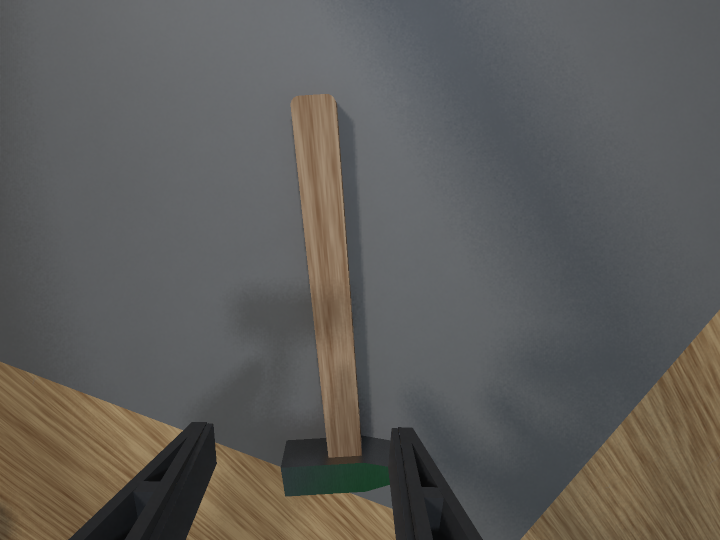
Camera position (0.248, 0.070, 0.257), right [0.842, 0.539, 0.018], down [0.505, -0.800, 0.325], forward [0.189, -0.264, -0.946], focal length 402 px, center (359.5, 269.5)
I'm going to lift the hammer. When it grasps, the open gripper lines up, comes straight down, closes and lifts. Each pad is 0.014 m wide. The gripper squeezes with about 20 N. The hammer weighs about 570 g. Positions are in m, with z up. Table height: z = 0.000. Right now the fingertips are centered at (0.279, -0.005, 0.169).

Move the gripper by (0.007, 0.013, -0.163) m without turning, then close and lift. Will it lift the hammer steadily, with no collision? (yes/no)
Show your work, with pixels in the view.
Open fingertips: (314, 249) and (387, 252)
Their height above the table: 0.007 m
Way in: a finger hits the hammer at (310, 265).
Answer: no

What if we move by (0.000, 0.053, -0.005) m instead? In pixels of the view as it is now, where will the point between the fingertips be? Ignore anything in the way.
(411, 285)

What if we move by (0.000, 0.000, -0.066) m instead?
(321, 330)
